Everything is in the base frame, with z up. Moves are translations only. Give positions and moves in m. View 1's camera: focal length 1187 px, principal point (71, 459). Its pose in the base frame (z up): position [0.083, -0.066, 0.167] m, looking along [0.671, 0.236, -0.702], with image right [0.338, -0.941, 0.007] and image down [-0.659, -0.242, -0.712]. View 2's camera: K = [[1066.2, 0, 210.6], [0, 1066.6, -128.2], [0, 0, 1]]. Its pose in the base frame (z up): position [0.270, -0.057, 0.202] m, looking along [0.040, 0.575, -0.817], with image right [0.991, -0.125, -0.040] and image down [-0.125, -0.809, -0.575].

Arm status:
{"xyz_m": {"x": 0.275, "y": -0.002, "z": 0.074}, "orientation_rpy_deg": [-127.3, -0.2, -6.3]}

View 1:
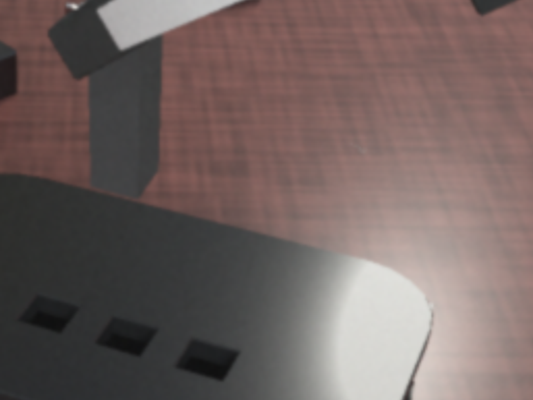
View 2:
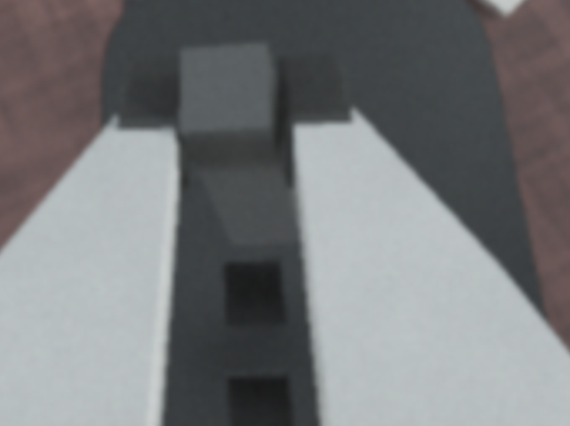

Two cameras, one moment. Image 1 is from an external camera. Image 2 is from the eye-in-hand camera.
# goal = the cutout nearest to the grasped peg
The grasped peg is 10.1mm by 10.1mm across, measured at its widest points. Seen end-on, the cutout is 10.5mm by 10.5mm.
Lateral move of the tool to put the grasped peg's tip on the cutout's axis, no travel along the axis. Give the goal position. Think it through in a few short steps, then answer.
Now at {"x": 0.275, "y": -0.002, "z": 0.074}
Move by {"x": -0.002, "y": -0.003, "z": 0.000}
x: 0.275 - 0.002 = 0.273
y: -0.002 - 0.003 = -0.005
z: 0.074 + 0.000 = 0.074
So: {"x": 0.273, "y": -0.005, "z": 0.074}

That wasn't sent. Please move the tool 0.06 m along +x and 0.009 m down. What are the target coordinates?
{"x": 0.335, "y": -0.002, "z": 0.065}
